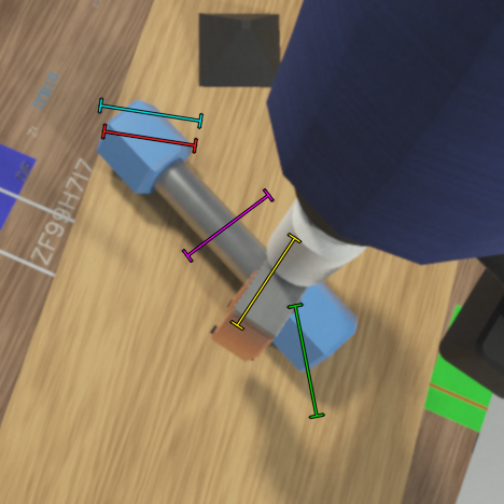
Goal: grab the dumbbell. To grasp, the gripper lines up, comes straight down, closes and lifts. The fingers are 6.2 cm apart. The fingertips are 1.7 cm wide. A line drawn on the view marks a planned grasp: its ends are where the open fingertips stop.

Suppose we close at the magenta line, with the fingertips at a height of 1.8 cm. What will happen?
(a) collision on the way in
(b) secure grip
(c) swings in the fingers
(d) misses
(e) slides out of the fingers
b
